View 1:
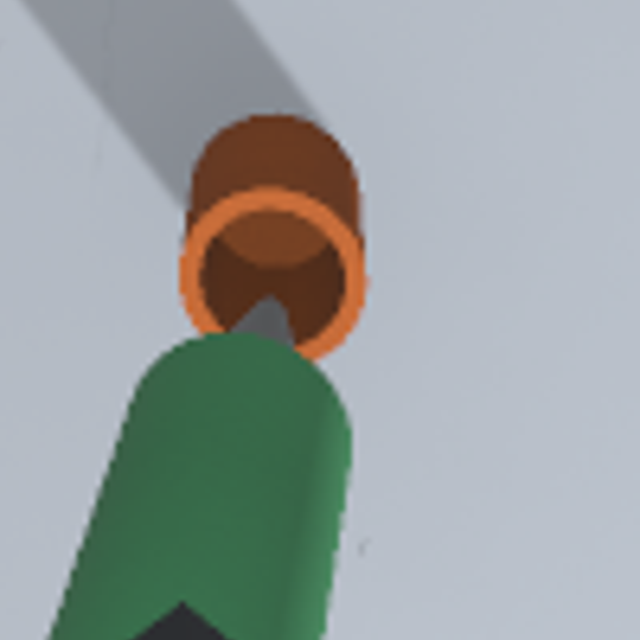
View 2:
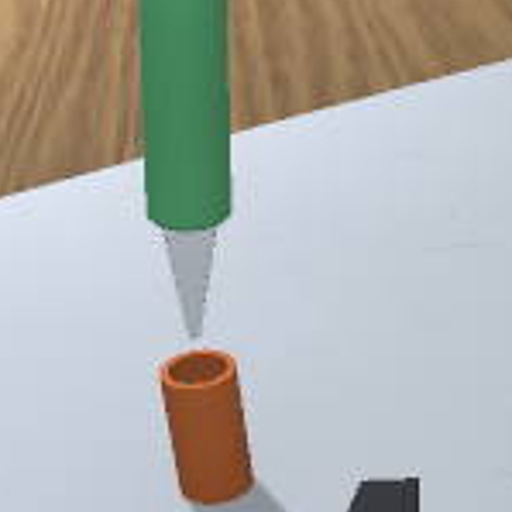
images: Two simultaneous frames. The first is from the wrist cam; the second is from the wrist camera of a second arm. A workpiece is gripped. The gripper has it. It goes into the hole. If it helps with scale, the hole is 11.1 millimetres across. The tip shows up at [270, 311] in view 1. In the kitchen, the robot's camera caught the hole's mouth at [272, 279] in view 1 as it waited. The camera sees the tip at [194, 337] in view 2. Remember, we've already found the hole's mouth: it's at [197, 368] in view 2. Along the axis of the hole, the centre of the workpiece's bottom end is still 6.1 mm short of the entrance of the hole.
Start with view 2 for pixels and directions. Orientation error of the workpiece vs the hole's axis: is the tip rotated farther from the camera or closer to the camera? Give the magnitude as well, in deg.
closer, 2°
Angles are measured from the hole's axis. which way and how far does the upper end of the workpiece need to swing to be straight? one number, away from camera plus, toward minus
-2°
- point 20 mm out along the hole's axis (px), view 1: [269, 360]
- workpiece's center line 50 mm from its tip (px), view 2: [184, 66]
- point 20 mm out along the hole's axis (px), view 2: [182, 269]
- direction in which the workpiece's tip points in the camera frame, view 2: [-0.03, 0.94, 0.33]
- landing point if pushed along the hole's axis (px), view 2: [198, 366]
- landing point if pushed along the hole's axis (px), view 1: [271, 288]
